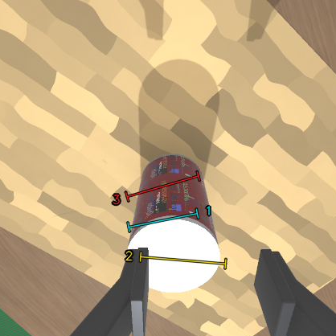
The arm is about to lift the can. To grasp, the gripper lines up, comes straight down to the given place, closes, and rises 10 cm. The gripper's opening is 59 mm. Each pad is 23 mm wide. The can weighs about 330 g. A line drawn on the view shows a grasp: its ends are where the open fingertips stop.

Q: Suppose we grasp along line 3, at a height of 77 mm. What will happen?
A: It slips out as the fingers close.
